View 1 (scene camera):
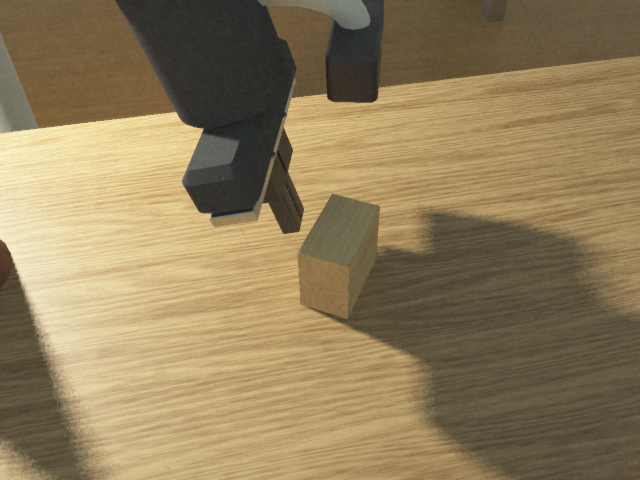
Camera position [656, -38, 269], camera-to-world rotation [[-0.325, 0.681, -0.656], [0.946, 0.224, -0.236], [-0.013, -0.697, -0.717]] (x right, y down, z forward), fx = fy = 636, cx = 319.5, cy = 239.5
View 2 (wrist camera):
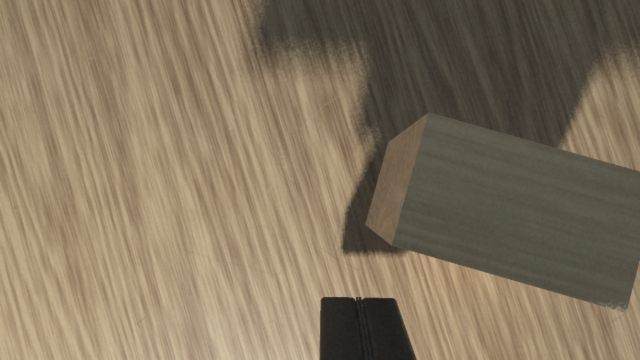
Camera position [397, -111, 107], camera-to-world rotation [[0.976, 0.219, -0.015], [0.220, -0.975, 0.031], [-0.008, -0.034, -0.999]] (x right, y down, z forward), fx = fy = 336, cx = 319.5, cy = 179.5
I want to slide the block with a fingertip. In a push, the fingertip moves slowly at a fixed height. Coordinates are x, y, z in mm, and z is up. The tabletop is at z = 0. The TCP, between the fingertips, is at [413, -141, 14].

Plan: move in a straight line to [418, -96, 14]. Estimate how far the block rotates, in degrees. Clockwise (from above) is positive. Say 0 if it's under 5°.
51

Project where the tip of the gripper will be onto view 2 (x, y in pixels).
[412, 153]

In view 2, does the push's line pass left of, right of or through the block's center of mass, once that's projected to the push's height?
Left of it

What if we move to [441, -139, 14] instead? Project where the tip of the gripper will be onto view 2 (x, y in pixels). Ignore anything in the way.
[460, 327]
